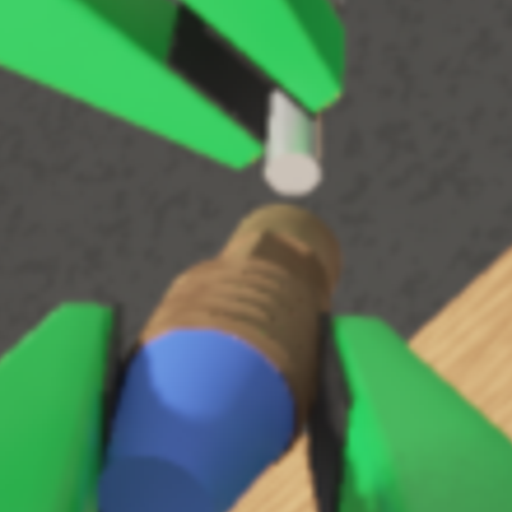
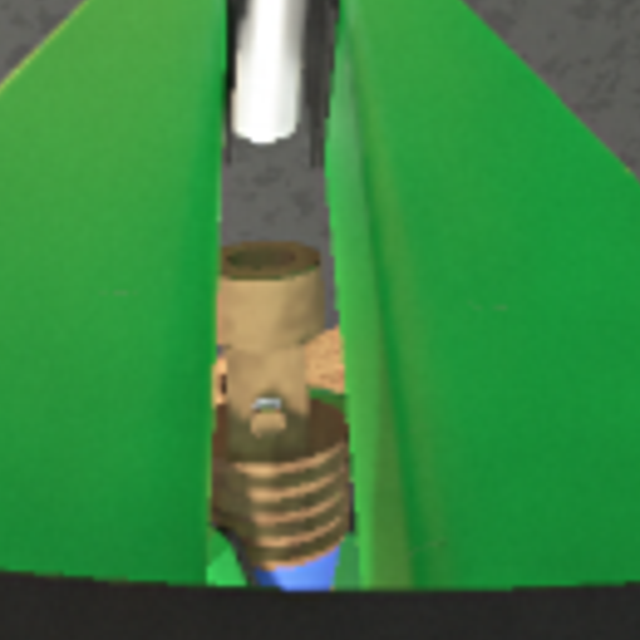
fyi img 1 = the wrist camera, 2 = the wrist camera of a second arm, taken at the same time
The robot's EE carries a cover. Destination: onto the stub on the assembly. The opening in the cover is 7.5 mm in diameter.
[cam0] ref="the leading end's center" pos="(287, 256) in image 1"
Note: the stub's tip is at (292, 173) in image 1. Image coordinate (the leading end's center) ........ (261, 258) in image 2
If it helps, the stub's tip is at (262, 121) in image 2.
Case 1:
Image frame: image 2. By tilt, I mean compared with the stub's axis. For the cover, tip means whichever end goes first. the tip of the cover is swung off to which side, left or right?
left

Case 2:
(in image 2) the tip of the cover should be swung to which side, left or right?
right

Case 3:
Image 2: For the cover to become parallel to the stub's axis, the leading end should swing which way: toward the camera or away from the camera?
Toward

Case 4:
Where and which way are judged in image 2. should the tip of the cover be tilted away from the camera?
no
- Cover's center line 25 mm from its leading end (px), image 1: (234, 356)
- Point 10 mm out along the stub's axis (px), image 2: (256, 200)
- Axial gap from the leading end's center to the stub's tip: 17.2 mm
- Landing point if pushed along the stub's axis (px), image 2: (273, 126)
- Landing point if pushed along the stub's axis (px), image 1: (293, 165)
